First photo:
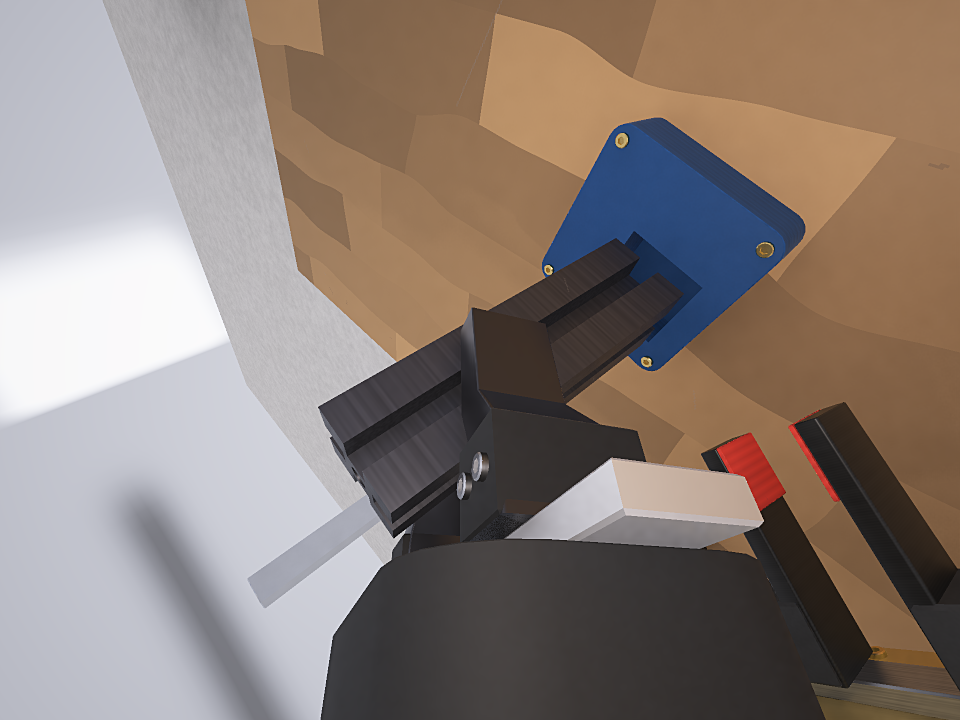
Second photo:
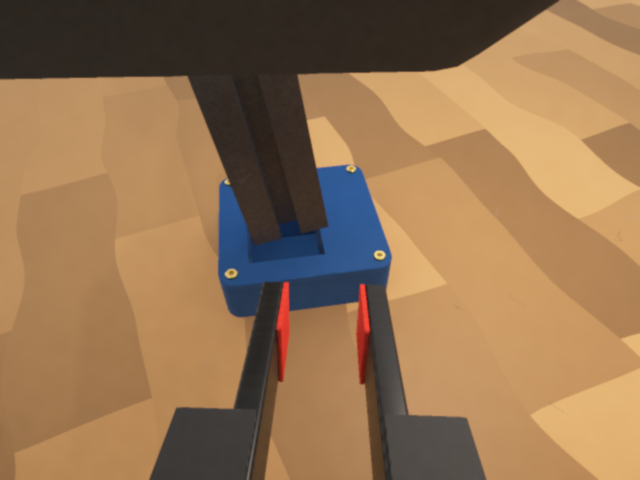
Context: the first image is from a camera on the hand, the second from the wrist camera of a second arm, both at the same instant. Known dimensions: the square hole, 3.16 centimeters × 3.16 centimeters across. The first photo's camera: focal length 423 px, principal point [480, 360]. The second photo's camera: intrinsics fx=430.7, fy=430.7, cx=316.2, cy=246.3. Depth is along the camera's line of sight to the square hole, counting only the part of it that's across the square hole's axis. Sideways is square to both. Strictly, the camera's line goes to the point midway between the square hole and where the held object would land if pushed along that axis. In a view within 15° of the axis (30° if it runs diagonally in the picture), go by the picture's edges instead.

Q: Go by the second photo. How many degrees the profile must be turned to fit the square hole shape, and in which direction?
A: 3° clockwise
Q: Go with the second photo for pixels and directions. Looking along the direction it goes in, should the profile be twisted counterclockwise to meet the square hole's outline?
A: No.
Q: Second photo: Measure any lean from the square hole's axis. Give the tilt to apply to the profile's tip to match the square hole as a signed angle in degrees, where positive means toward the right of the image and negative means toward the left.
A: -8°
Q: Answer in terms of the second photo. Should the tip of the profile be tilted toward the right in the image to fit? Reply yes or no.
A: no
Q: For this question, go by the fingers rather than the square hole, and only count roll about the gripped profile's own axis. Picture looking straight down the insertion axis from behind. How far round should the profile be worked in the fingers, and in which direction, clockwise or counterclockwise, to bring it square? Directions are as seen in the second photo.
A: 2° clockwise
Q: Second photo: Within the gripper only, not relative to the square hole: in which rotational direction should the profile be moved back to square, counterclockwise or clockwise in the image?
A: Clockwise
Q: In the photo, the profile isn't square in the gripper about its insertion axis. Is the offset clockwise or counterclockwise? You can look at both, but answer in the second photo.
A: Counterclockwise
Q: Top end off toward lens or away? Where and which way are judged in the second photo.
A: away
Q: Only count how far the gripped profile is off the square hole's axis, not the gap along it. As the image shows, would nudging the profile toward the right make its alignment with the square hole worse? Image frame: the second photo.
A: Yes
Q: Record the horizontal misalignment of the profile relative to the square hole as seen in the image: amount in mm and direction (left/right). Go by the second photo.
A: 2.1 mm right
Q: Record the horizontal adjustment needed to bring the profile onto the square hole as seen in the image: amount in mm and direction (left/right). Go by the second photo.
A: 2.1 mm left
